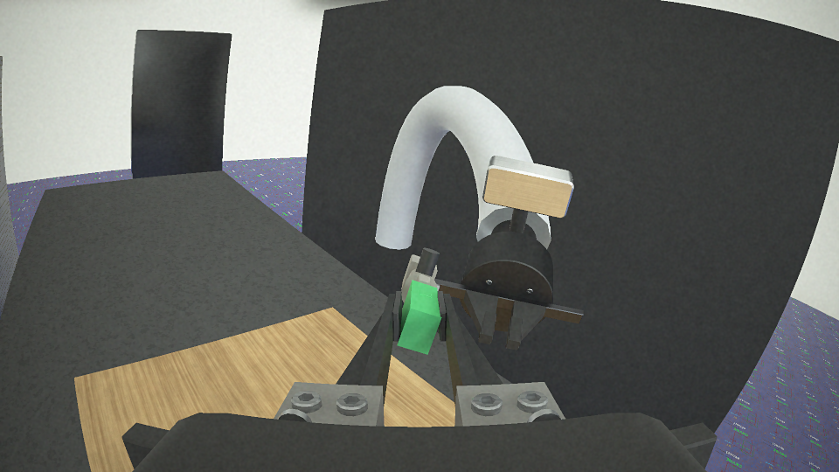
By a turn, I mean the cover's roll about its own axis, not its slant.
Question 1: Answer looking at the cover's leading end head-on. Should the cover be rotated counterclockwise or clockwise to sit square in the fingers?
clockwise
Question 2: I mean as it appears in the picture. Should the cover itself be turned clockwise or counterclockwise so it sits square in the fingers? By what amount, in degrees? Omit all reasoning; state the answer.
counterclockwise, 18.5°
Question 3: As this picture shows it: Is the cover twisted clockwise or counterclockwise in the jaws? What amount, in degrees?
clockwise, 18.5°
